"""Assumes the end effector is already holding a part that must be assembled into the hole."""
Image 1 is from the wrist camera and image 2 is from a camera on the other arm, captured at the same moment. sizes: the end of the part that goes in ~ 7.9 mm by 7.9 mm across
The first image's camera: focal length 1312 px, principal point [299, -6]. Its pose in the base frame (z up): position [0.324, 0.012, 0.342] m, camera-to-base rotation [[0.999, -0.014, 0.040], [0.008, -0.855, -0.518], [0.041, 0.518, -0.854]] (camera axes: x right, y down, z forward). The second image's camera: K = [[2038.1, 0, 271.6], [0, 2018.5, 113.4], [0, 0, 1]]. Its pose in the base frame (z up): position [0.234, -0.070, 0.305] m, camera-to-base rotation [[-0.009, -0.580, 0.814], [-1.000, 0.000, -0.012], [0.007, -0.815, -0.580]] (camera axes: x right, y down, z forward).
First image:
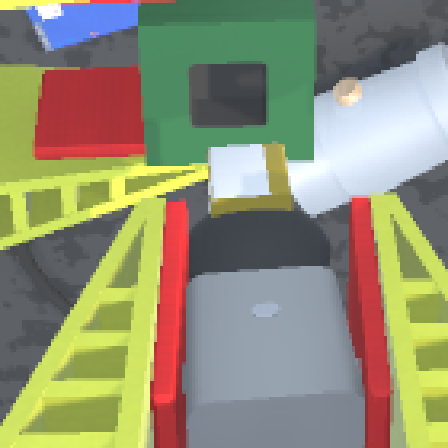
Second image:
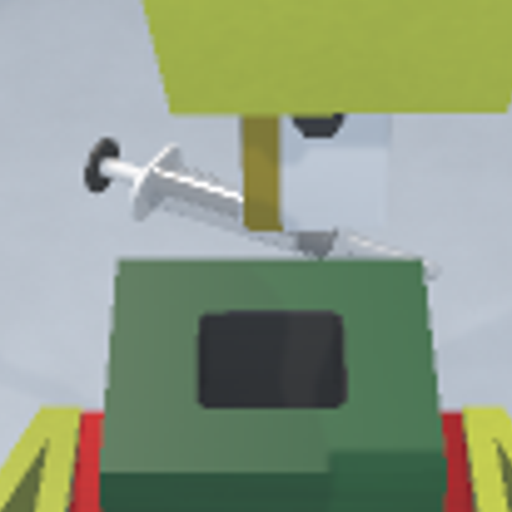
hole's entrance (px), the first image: [228, 95]
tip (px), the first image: [245, 174]
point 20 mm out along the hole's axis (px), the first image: [232, 216]
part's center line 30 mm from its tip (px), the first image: [273, 396]
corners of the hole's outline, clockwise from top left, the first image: [188, 65], [266, 63], [266, 125], [191, 128]
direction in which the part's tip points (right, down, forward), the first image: [-0.11, -0.50, 0.86]
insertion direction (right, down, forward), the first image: [-0.07, -0.51, 0.86]
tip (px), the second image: [312, 192]
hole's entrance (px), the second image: [271, 358]
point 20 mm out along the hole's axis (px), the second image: [271, 68]
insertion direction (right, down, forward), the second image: [0.00, 0.83, 0.56]
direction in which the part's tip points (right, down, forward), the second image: [0.01, 0.85, 0.52]
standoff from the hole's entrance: 1.1 cm
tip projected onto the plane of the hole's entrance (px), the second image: [310, 340]
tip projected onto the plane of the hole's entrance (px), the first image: [242, 112]
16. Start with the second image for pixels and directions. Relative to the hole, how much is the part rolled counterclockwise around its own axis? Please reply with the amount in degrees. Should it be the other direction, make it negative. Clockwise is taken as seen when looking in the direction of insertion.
1
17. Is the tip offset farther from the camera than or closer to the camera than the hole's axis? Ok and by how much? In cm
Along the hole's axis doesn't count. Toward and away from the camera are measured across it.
farther, 0.2 cm
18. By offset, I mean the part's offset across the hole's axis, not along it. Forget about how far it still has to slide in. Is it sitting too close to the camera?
No
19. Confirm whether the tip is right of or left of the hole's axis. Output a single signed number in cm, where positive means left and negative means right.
-0.2
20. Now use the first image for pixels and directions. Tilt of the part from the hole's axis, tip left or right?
left
